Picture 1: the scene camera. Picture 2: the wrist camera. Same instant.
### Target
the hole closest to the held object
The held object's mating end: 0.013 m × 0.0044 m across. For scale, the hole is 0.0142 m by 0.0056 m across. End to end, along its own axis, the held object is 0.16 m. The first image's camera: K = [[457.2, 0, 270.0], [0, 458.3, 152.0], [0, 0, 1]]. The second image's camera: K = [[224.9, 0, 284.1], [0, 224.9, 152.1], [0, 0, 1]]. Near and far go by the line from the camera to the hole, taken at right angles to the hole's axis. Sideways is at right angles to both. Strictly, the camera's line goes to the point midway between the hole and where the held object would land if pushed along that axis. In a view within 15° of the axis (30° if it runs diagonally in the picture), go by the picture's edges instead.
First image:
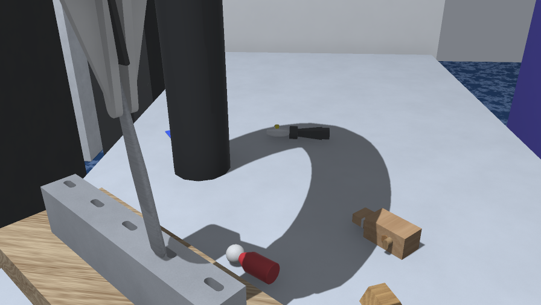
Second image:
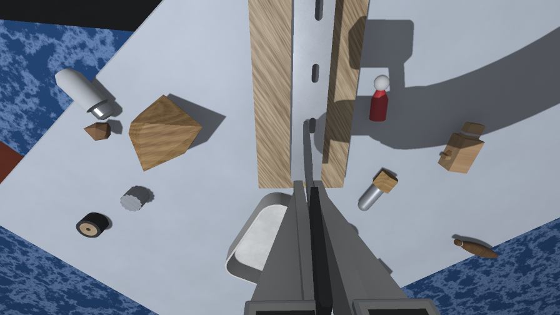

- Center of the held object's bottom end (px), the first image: [159, 254]
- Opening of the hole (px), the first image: [167, 252]
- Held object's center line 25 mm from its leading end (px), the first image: [151, 221]
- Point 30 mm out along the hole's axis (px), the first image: [162, 211]
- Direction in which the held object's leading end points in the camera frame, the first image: [0.09, 0.89, 0.46]
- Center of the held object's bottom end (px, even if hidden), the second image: [305, 126]
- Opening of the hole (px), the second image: [312, 125]
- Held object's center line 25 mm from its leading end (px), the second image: [306, 136]
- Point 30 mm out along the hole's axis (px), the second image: [317, 138]
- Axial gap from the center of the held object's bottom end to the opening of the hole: 1.6 mm
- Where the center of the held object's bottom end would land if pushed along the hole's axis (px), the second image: [305, 126]
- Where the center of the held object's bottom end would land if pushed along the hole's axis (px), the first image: [160, 256]
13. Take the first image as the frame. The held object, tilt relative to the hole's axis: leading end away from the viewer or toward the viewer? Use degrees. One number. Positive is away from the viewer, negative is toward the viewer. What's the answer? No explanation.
0
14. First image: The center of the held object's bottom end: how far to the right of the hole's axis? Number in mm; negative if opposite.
-4.9
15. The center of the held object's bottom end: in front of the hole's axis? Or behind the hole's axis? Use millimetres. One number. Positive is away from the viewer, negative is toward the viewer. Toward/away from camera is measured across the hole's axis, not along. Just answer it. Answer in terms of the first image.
-3.3
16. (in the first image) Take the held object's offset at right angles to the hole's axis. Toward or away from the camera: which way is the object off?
Toward the camera
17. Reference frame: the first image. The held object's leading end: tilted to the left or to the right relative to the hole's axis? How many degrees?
5 deg right
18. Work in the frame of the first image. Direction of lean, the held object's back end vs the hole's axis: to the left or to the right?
Left
